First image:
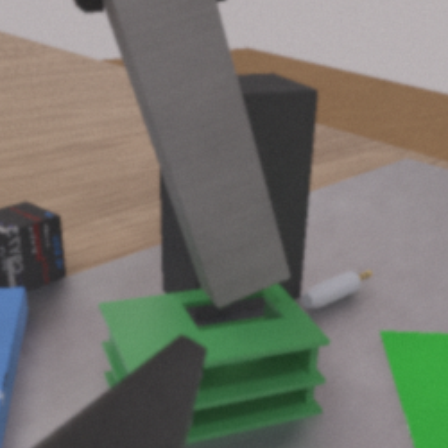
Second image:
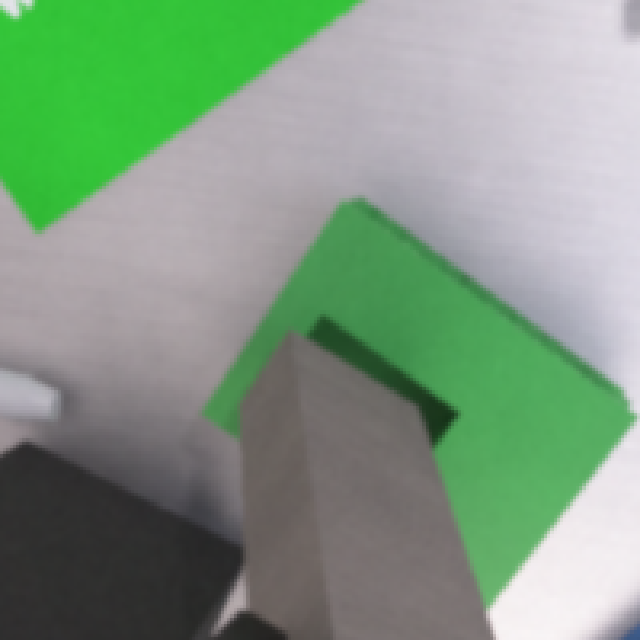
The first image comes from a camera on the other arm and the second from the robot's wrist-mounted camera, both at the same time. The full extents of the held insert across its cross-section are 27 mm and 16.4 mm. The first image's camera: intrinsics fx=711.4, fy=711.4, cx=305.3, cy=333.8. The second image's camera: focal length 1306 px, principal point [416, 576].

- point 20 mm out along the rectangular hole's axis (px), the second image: [347, 428]
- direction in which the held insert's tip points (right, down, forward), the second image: [-0.13, -0.50, 0.86]
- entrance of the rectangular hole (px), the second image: [360, 408]
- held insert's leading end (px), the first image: [246, 286]
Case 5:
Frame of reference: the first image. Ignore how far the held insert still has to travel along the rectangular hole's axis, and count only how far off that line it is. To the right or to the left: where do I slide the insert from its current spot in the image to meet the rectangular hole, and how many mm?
To the left, 4.5 mm
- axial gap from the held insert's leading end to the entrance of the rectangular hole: 8.2 mm
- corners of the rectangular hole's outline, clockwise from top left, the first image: [181, 303], [262, 292], [285, 317], [199, 331]
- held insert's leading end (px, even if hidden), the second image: [329, 403]
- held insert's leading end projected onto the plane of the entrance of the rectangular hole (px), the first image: [245, 307]
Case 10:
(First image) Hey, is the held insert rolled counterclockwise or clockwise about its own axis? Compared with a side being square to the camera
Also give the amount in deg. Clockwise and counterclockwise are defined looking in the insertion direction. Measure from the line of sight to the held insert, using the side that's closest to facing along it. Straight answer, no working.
14° counterclockwise
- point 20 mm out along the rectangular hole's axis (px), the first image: [234, 257]
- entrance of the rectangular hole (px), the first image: [232, 310]
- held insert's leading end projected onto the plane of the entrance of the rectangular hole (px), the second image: [334, 395]
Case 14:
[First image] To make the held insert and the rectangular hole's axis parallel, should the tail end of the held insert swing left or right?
right
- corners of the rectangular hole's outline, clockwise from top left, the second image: [322, 313], [460, 413], [397, 499], [261, 403]
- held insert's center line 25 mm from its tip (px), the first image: [226, 221]
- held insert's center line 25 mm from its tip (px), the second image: [340, 463]
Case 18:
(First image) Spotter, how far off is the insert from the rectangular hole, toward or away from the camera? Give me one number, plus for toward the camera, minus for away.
-2.7 mm
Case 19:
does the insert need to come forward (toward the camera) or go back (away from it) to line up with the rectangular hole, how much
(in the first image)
forward, 2.7 mm
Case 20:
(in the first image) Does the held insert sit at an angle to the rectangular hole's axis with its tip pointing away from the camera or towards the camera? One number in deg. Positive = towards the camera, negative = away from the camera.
-3
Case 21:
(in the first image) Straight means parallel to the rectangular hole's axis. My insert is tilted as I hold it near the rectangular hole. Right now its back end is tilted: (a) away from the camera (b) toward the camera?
b
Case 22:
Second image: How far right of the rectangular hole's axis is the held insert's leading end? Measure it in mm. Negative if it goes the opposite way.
-4.7
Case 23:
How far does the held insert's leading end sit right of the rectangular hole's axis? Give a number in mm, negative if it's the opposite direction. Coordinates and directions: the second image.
-4.7
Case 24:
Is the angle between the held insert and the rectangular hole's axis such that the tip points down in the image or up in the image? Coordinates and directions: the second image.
up
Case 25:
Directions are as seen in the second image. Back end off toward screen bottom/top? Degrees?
Toward screen bottom, 13°
